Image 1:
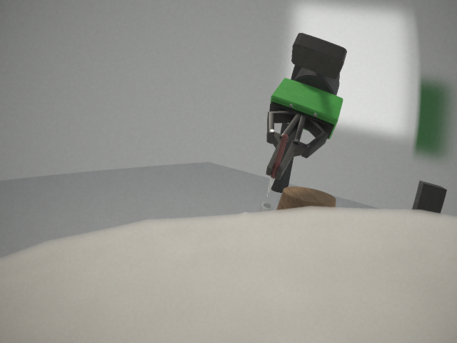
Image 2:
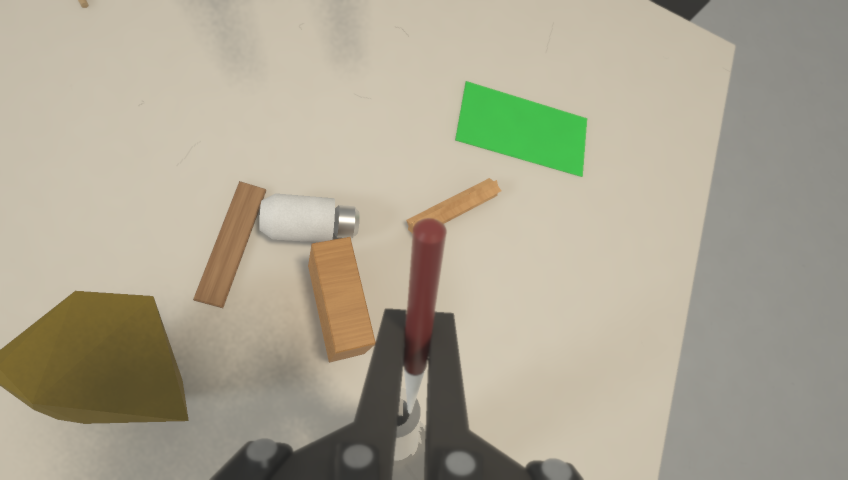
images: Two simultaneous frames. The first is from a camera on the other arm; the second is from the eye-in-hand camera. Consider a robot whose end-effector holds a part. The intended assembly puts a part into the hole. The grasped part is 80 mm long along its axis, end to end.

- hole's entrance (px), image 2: x=395, y=411
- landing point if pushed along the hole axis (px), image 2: x=409, y=422
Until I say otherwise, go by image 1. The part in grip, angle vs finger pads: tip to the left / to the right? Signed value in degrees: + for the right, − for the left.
1
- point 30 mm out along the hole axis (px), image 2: x=394, y=376
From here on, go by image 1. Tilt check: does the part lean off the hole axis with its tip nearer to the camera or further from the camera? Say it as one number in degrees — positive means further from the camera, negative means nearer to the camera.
6
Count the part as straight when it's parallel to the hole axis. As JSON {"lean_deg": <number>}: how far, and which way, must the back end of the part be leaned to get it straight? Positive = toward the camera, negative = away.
{"lean_deg": -6}
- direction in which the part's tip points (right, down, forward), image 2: [-0.06, 0.64, 0.76]
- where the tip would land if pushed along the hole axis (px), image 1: x=264, y=202
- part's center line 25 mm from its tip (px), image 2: x=414, y=371
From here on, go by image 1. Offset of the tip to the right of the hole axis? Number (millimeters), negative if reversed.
-4.1
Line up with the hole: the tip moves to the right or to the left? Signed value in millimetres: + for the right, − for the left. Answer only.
4.1
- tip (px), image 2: x=409, y=411
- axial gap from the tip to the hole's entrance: 10.3 mm
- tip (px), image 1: x=267, y=196
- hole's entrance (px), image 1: x=267, y=205
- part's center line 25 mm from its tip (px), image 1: x=272, y=179
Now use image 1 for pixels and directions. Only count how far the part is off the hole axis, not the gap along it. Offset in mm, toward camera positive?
-3.3 mm
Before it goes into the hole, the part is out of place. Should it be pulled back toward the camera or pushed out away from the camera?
Pulled back
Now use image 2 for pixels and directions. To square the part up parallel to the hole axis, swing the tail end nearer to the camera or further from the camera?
nearer
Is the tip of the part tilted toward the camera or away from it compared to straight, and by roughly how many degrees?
Toward the camera, 6°
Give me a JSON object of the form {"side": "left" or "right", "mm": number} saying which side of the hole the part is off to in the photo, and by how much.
{"side": "right", "mm": 4.3}
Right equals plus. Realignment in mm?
-4.3 mm
